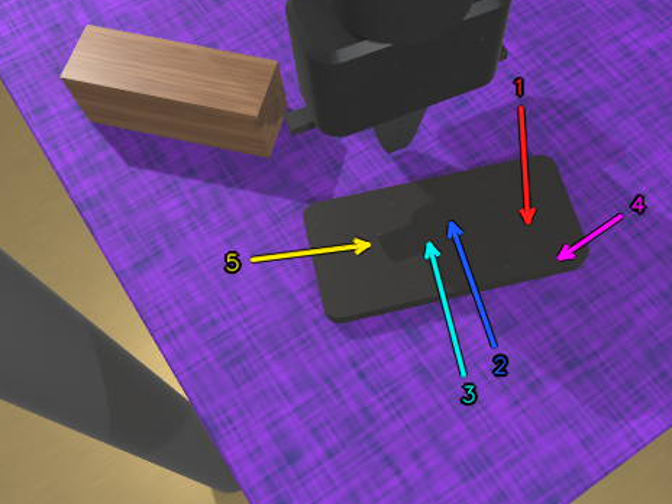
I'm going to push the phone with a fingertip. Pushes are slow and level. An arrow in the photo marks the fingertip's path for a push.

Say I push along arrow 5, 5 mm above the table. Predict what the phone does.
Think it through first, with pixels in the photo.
The push goes from (252, 259) to (367, 244).
In the photo, it goes mostly right.
The center of mass is at (443, 236).
The push's line passes through the center of mass.
Pushing right, through the center of mass, slides it with almost no turn.
Answer: It slides along with almost no turn.
